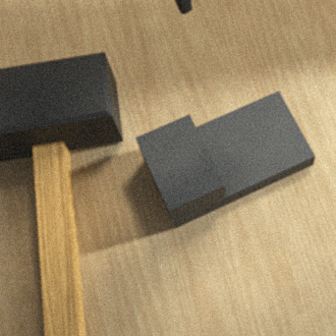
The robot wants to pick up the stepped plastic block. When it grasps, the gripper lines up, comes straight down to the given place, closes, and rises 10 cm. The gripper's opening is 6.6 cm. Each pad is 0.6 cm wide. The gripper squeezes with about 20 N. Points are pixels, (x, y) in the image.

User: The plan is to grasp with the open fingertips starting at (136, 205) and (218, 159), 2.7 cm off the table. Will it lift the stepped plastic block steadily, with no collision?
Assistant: Yes
